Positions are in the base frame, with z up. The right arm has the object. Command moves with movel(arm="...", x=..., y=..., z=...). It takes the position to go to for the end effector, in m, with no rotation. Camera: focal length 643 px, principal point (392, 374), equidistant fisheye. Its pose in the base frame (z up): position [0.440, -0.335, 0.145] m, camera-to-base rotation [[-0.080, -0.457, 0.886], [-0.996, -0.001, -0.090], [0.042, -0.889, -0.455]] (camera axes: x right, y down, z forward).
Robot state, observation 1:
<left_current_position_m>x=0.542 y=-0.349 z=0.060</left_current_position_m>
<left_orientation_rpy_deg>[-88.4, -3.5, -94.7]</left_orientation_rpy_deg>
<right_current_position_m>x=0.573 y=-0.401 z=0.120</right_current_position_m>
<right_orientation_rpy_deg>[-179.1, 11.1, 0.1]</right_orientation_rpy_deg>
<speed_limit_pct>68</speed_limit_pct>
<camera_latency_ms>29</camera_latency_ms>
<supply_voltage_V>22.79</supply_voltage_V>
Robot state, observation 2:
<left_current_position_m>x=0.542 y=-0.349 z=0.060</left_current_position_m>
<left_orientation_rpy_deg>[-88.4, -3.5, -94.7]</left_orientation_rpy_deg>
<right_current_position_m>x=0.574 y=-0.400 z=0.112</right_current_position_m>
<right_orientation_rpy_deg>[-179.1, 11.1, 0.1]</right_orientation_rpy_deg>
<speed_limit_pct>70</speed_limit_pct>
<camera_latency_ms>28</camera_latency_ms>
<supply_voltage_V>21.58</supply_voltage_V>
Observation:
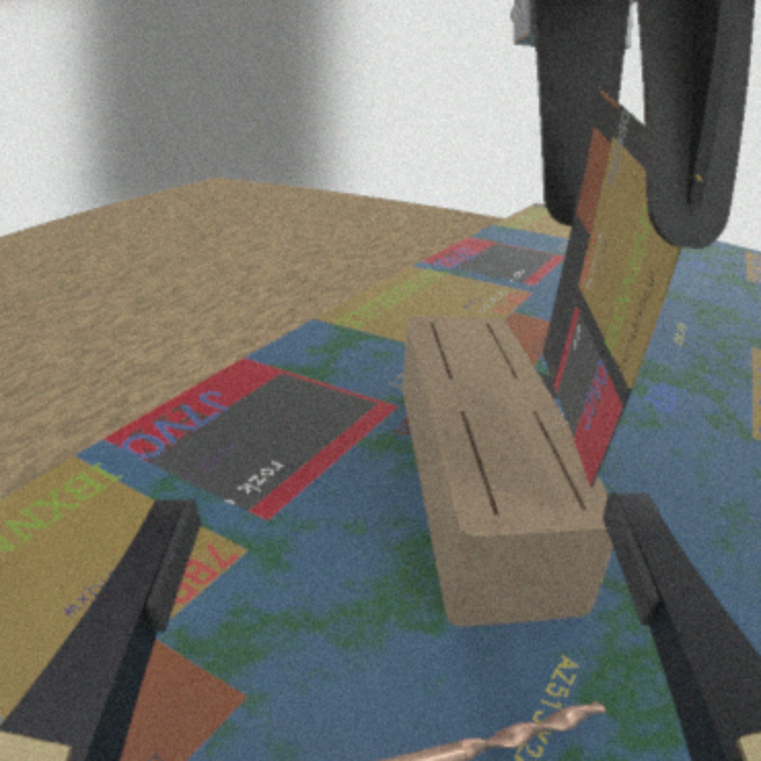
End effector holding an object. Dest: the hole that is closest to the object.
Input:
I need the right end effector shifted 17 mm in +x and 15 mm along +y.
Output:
movel(arm="right", x=0.591, y=-0.385, z=0.112)
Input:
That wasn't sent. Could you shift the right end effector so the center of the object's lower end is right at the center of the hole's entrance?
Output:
movel(arm="right", x=0.580, y=-0.403, z=0.093)
